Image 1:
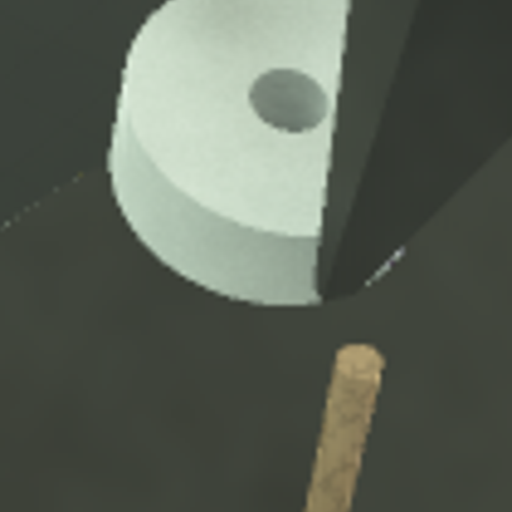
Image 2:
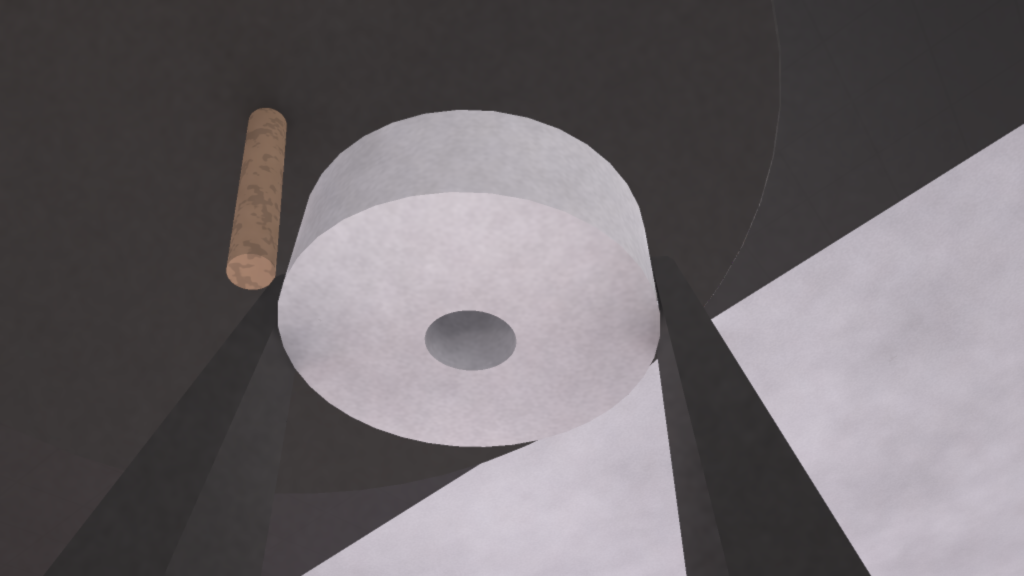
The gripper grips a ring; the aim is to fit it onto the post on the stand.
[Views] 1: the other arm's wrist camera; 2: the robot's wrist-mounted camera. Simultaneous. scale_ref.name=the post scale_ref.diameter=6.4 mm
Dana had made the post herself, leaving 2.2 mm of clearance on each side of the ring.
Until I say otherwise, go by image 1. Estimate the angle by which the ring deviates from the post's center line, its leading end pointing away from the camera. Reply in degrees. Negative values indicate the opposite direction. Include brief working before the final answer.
If it were straight, the ring would be seen about 50° from end-on
It's seen about 42° from end-on
Its tail end leans 50 - 42 = 8° towards the camera, so its leading end points away from the camera
=> 8
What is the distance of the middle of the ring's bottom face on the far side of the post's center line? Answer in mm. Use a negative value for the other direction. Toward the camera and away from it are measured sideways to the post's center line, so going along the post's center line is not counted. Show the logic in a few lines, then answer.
Image 1: leading end at [265, 175], post at [359, 361]
Image 2: leading end at [475, 255], post at [251, 272]
Let g be the gap along the axis, d the offset away from image 1's camera, and s the offset to the right in image 1
s ≈ -17.2 mm
In image 1 it looks 22.6 mm out along the axis: 0.7 g + 0.72 d + 0.04 s = 22.6
In image 2 it looks 27.4 mm across the axis (right is positive): 0.99 d - 0.15 s = 27.4
Solving: g = 7.5 mm, d = 25.1 mm
=> 25.1
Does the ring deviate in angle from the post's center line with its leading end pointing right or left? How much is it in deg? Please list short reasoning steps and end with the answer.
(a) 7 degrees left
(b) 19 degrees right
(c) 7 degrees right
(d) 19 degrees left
Leading end at [265, 175]
10 mm back along its center line: [280, 126]
If it were straight, that would be at [272, 117]
The difference has a component of 9.7 px right
At about 7.35 px/mm, that's 9.7 / 7.35 = 1.3 mm
Its tail end leans asin(1.3 / 10) = 7° that way, so its leading end points left
=> a
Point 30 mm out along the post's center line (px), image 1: [397, 187]
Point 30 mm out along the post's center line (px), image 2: [231, 448]
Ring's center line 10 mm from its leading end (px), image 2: [472, 311]
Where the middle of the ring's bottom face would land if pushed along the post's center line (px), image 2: [467, 221]
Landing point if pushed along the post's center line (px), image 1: [259, 217]
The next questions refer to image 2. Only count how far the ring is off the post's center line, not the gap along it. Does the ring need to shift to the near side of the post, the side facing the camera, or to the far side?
far
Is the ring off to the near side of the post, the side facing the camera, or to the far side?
near
